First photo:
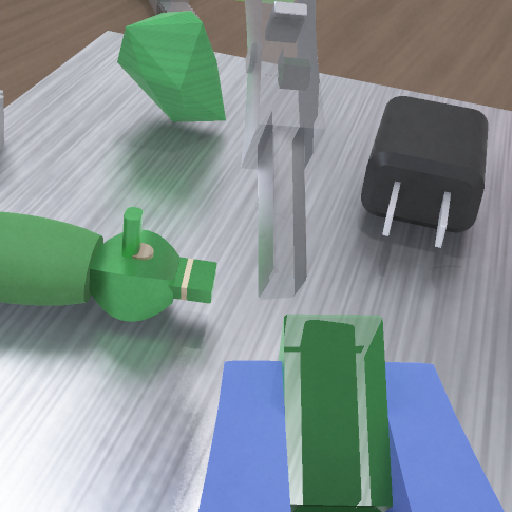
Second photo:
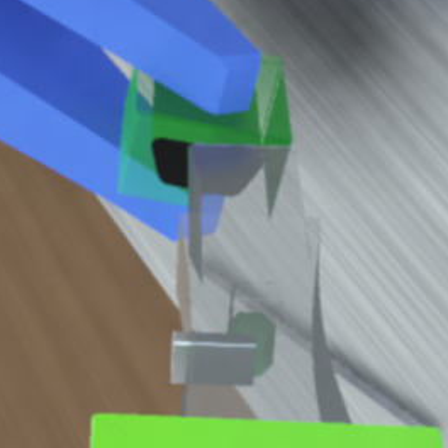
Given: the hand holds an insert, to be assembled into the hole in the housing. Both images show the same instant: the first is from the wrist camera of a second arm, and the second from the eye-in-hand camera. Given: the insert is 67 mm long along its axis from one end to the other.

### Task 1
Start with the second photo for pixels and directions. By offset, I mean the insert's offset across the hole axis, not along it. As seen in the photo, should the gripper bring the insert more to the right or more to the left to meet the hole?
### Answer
It should bring it more to the left.
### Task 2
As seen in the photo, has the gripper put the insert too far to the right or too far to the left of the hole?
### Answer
It has put it too far to the right.
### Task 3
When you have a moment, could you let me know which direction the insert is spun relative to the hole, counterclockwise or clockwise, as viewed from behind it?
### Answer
Counterclockwise
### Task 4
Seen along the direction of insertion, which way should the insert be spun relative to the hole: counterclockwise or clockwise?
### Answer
It should be spun clockwise.
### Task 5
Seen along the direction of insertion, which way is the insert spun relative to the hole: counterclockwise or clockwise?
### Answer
It's spun counterclockwise.
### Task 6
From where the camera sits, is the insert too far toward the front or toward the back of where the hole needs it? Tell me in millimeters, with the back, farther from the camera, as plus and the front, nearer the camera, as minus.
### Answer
-4.0 mm
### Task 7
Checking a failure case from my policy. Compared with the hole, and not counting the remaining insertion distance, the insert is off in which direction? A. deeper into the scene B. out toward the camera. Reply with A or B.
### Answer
B
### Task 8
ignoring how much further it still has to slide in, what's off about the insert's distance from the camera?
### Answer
it's too close
